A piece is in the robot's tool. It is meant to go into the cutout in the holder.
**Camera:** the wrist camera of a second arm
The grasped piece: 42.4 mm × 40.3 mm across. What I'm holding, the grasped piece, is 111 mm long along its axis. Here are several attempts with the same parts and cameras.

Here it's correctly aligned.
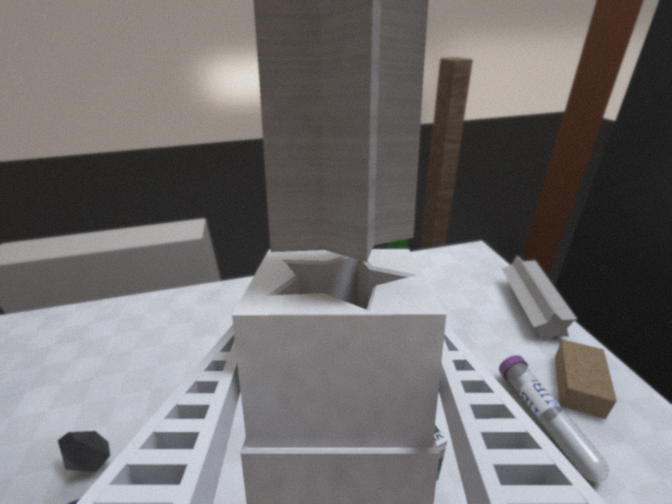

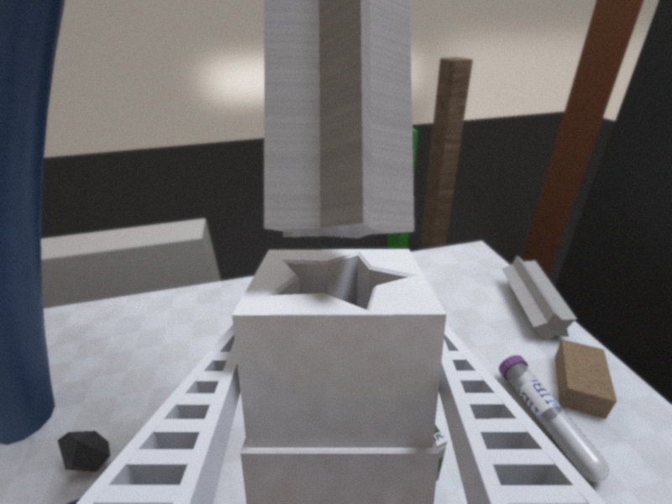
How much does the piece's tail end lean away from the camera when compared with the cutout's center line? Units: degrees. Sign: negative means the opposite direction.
21.3
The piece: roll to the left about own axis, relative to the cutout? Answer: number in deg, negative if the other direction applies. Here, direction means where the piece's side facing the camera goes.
1.6
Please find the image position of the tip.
[336, 232]
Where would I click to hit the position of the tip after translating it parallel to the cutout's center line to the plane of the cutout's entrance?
[337, 278]
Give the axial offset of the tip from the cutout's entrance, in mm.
14.6

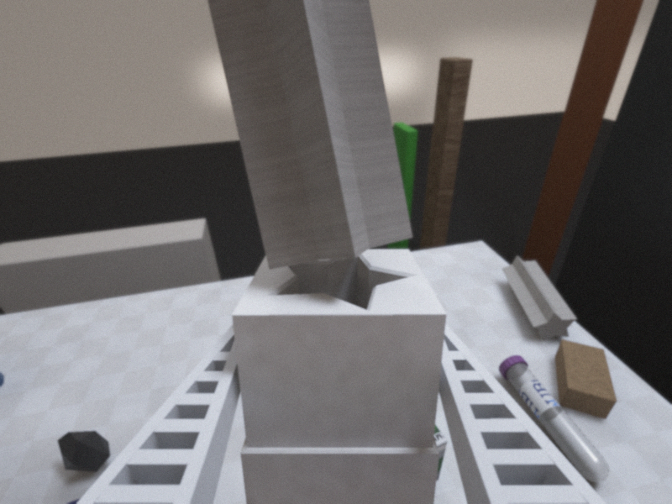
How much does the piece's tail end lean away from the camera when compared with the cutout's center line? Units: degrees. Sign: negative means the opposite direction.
12.5
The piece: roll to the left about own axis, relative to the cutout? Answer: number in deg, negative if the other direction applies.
6.1
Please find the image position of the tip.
[338, 251]
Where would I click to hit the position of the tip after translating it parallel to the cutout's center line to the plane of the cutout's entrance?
[338, 275]
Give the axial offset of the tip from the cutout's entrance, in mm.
7.8

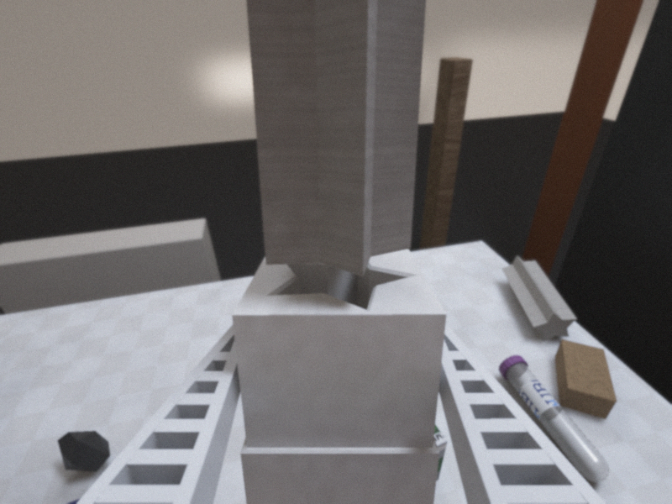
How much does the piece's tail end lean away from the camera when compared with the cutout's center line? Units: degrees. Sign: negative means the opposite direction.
0.0
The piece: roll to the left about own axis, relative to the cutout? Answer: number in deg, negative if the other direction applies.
0.0
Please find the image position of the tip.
[335, 249]
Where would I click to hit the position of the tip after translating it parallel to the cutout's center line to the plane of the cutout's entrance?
[335, 277]
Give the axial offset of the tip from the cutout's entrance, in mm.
9.3

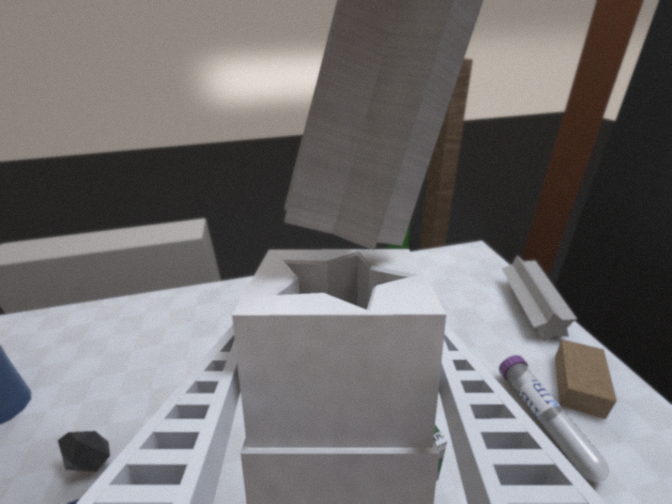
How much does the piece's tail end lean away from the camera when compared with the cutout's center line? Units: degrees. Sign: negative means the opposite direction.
6.3
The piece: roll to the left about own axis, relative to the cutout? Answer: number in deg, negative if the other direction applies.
-7.8
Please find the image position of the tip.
[338, 229]
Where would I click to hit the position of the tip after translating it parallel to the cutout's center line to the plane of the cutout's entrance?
[338, 264]
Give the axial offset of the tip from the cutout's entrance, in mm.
12.4

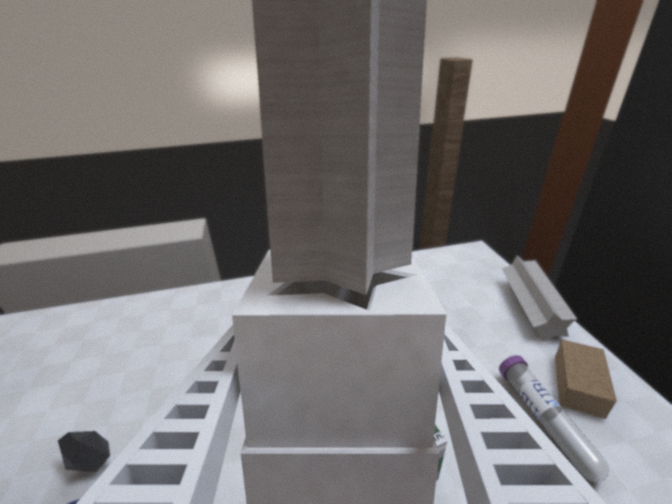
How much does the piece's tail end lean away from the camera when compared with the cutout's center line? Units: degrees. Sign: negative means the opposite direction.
0.1
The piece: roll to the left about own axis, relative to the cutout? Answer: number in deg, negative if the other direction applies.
0.0
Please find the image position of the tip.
[338, 265]
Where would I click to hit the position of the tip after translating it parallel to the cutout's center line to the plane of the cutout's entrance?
[338, 275]
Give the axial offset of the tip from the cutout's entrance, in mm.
3.4
